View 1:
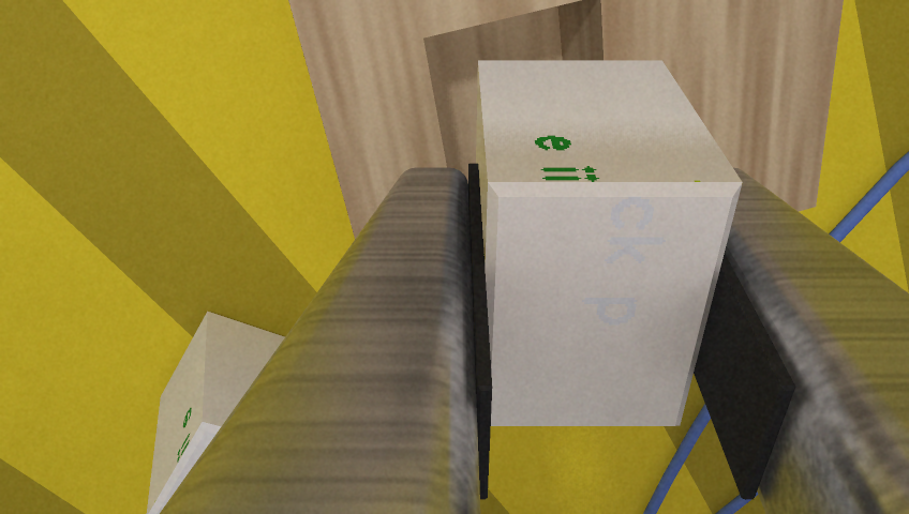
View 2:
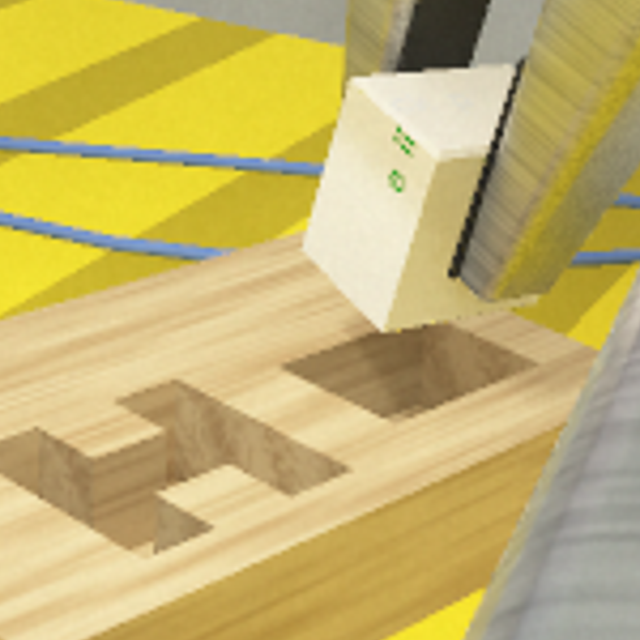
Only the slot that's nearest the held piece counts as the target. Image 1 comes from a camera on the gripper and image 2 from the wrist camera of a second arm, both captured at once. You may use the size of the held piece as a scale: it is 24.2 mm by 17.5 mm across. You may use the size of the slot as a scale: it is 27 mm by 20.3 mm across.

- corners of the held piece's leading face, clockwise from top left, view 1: (485, 65), (651, 65), (620, 258), (480, 258)
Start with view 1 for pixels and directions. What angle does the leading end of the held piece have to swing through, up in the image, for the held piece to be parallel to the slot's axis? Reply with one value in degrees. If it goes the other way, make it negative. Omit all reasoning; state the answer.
-3
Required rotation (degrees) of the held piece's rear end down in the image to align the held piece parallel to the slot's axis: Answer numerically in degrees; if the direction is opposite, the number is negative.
-3
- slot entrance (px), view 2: (411, 365)
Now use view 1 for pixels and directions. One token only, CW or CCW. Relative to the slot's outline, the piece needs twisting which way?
CCW
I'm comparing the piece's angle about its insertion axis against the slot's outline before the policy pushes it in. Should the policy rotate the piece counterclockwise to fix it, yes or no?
Yes.
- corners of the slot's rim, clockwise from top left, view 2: (276, 366), (425, 312), (541, 364), (395, 424)
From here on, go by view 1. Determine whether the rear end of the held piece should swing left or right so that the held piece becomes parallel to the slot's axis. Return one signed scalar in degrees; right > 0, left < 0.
14
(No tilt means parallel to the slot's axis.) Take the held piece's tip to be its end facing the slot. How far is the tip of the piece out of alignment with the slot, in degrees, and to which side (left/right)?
14 degrees, right
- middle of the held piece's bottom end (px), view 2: (419, 281)
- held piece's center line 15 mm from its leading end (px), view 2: (452, 179)
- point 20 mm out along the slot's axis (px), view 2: (422, 216)
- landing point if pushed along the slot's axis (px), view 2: (412, 367)
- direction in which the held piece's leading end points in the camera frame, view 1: [0.00, -0.57, 0.82]
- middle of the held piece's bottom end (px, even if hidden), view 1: (558, 169)
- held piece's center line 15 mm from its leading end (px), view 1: (578, 250)
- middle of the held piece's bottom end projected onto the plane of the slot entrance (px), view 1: (522, 129)
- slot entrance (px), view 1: (526, 130)
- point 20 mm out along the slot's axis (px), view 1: (594, 206)
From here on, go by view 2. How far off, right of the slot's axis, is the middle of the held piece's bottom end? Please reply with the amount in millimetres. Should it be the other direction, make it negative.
0.1
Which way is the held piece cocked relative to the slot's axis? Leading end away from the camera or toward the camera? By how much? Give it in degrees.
9 degrees away
